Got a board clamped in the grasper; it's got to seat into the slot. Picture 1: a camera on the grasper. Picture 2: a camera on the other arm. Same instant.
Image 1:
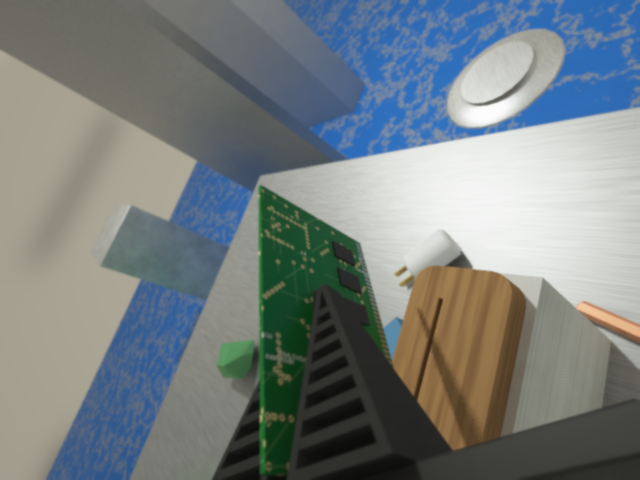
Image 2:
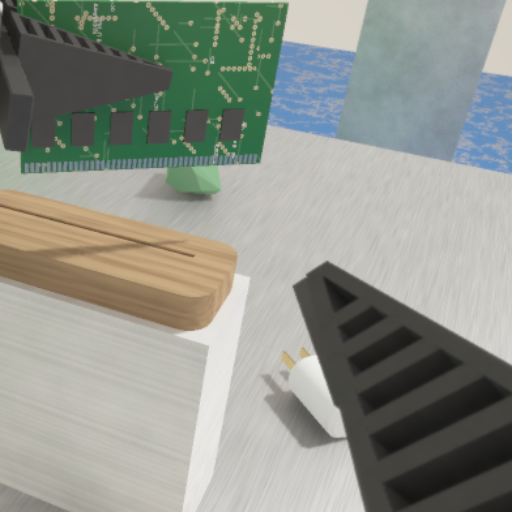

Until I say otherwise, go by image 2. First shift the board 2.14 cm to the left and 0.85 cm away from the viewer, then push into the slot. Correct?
Not yet. Turn the board 38° clockwise, as seen from its tail end. Then make that move, and guide it straight in.

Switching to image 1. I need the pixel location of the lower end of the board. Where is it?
x=383, y=333

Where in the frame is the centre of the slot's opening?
x=413, y=404

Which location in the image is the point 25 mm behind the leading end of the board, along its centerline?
x=338, y=316

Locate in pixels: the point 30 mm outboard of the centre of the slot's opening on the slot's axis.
x=368, y=394

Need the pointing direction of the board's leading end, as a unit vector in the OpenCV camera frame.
[0.72, 0.39, 0.57]

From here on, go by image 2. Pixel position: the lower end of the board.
x=144, y=167

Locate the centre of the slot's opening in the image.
x=86, y=227

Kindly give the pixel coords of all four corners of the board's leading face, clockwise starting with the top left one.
x=27, y=172, x=252, y=162, x=254, y=164, x=27, y=173

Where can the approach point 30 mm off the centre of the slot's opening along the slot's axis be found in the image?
x=88, y=158

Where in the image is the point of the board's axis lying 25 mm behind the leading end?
x=150, y=101

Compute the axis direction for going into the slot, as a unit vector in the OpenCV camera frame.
[-0.05, 0.83, 0.56]

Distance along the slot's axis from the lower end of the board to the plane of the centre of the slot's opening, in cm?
3.07 cm

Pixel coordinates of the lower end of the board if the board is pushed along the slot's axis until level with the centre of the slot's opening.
x=138, y=240

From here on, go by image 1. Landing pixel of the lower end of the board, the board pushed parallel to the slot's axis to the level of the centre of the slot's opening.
x=426, y=349
